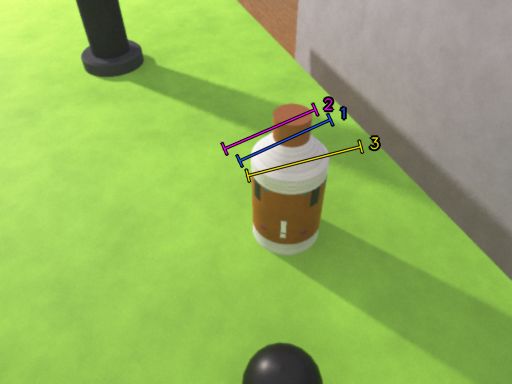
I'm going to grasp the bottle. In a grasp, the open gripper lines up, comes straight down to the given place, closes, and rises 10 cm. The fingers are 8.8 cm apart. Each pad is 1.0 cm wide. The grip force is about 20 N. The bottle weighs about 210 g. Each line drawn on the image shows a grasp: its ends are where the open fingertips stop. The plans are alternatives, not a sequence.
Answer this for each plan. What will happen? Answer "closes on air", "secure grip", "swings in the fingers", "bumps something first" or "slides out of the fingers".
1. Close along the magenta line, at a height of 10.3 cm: slides out of the fingers
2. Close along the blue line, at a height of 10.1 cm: secure grip
